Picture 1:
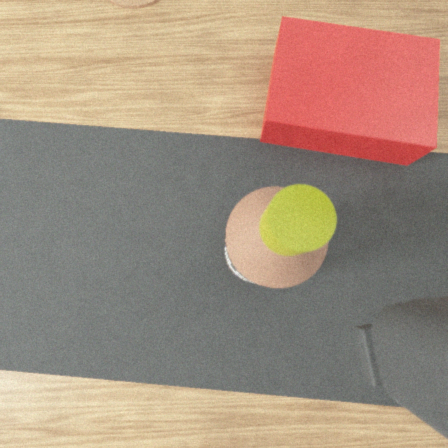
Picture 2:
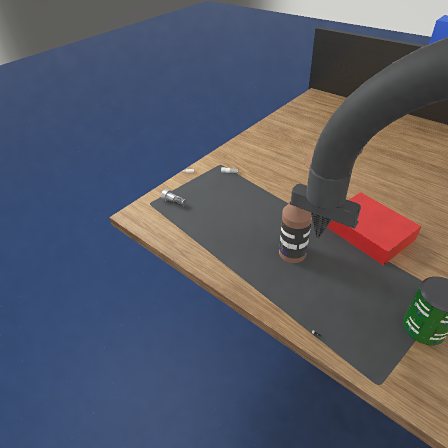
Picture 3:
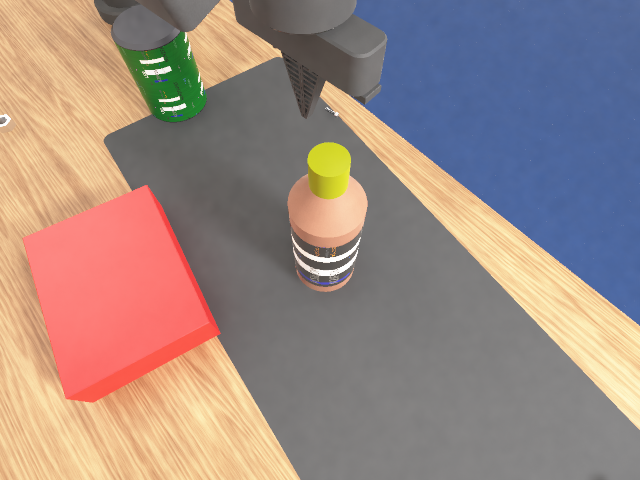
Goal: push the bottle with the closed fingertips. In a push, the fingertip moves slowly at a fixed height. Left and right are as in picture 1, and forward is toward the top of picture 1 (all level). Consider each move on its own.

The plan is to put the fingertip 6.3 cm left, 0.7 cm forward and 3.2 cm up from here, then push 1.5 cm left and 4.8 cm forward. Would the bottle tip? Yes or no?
Yes

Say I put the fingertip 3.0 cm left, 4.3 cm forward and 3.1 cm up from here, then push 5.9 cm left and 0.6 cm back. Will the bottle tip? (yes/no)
yes

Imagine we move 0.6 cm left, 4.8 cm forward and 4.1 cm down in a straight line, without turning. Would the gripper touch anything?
Yes.
